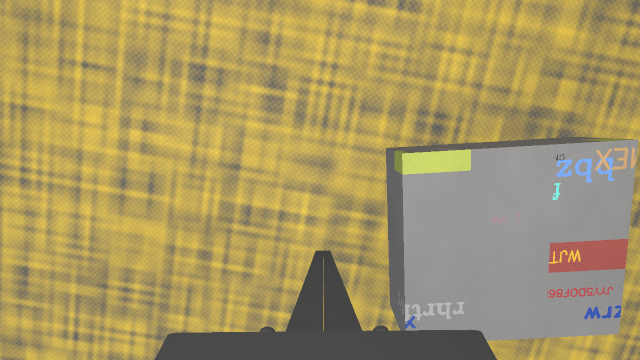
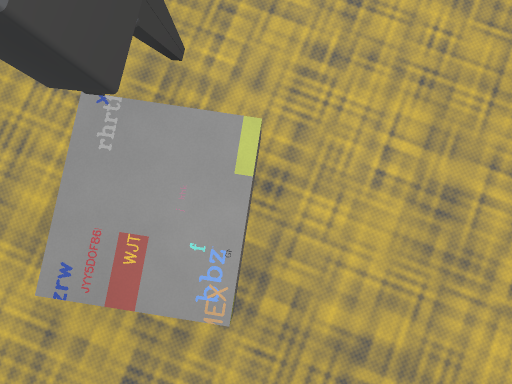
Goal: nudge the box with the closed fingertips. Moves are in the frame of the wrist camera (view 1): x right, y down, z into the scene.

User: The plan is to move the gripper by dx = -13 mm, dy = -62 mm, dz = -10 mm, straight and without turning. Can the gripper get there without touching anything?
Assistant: Yes

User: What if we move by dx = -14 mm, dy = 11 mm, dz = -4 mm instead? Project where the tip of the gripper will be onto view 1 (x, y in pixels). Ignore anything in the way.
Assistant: [292, 281]

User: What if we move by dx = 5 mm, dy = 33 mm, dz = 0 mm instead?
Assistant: [333, 325]

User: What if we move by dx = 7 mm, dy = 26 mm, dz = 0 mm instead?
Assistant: [338, 309]
